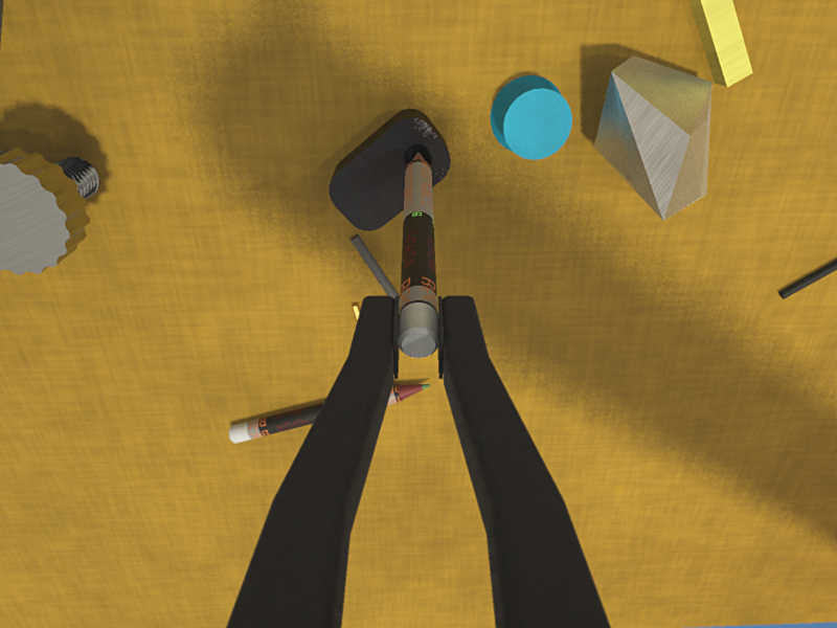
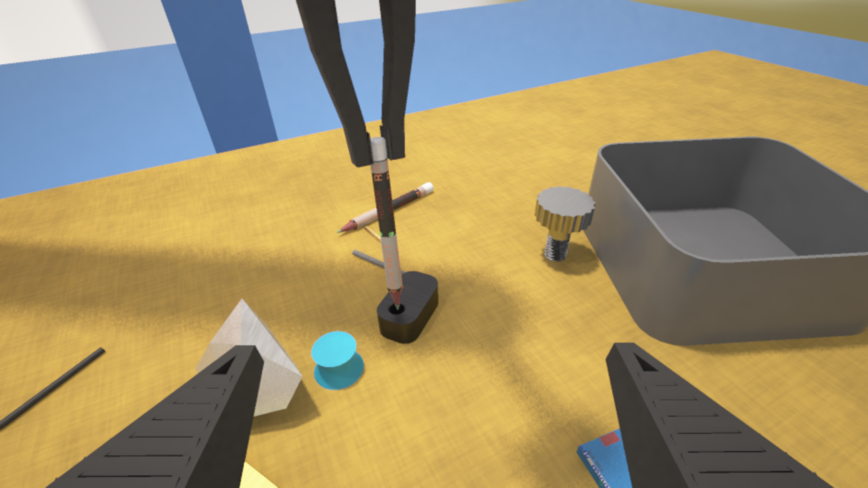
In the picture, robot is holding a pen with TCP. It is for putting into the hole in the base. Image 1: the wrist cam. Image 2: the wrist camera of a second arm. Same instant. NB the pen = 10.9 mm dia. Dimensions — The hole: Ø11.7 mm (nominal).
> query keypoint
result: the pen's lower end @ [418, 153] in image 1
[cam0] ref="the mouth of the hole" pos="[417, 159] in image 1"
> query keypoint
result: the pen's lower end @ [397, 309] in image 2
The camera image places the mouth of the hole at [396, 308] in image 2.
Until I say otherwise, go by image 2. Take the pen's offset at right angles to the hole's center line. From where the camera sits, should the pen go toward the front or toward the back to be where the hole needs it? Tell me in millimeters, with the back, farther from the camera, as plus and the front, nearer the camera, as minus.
+3.0 mm

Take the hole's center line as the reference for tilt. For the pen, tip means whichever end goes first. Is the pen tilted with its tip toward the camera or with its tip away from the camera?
It's tilted 9° with its tip toward the camera.

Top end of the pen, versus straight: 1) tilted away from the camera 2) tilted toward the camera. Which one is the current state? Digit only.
1

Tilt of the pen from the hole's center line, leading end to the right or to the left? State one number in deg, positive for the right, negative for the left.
1

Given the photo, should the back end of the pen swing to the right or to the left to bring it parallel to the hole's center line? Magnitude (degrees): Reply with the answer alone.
1 degree right

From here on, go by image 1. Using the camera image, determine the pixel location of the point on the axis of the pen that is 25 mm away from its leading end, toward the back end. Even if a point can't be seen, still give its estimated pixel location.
[418, 178]

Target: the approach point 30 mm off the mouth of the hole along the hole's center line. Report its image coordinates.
[420, 178]

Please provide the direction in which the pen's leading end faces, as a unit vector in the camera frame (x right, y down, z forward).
[0.00, -0.63, 0.78]

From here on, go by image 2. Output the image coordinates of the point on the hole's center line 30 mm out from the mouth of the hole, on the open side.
[393, 278]

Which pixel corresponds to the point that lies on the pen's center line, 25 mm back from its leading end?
[394, 281]

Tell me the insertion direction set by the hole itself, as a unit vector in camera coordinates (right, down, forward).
[0.02, 0.79, 0.61]

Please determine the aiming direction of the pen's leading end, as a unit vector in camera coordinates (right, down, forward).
[0.06, 0.87, 0.48]

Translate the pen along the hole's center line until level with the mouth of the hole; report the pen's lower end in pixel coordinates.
[398, 310]

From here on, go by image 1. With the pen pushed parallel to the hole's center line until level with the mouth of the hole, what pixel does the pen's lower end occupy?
[418, 152]
